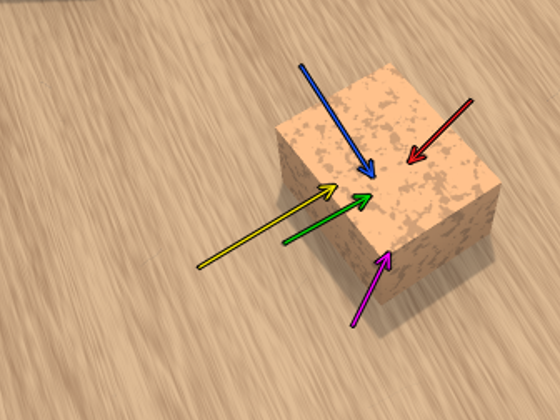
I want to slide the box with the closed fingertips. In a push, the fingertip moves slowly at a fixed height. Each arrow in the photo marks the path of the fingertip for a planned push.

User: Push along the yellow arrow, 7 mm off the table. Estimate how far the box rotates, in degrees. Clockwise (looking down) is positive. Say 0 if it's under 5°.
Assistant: 21
